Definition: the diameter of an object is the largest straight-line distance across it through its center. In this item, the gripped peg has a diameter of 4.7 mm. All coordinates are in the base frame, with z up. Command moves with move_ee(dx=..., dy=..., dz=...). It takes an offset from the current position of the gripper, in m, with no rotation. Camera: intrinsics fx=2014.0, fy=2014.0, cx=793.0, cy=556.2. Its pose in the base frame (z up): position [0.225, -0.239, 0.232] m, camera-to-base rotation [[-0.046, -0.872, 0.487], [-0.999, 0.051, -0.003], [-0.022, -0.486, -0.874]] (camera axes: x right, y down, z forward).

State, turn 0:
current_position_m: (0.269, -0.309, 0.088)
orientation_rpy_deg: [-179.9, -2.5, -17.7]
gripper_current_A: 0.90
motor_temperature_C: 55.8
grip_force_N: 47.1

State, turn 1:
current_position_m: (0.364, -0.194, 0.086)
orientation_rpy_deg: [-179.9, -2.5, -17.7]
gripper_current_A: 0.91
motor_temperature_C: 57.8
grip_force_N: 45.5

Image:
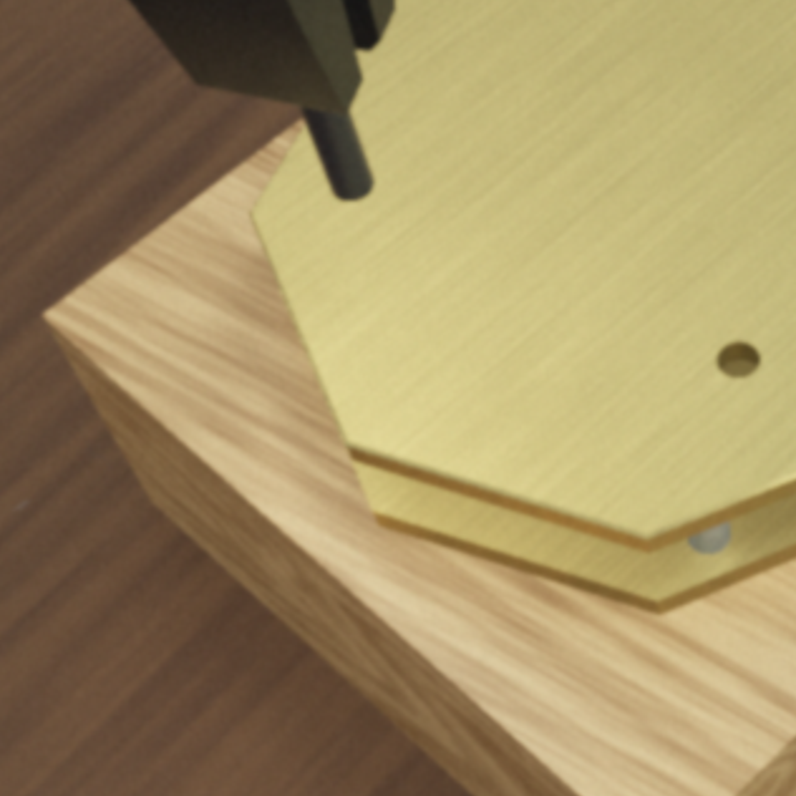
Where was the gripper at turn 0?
(0.269, -0.309, 0.088)

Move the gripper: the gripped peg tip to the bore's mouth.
move_ee(dx=-0.011, dy=-0.039, dz=-0.021)

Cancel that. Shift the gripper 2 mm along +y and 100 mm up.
move_ee(dx=0.000, dy=0.002, dz=0.100)
